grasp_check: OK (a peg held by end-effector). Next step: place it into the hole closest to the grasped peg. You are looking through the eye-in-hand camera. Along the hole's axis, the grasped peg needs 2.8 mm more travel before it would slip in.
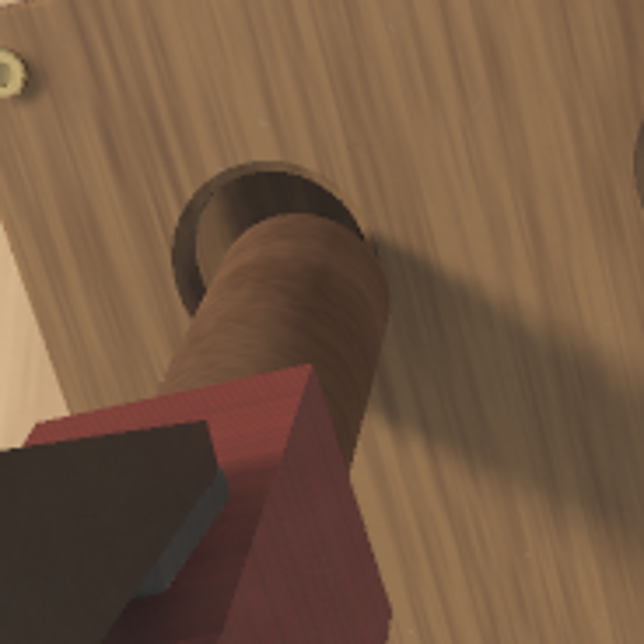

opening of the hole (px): (276, 266)
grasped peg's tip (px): (304, 298)
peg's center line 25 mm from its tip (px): (269, 389)
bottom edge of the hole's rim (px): (283, 356)
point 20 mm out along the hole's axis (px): (240, 312)
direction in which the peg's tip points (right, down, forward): [-0.04, -0.51, 0.86]
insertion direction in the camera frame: [-0.02, -0.41, 0.91]
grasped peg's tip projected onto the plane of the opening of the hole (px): (308, 292)
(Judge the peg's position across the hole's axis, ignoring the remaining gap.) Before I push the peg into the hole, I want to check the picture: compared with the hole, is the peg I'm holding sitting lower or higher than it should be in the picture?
lower
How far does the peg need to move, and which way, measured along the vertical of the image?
3 mm toward the top
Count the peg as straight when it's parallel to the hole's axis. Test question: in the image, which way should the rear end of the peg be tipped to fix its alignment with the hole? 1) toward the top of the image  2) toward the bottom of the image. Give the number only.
1
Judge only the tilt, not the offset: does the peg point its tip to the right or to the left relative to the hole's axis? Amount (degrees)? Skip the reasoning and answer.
1.1° left
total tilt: 6.0°
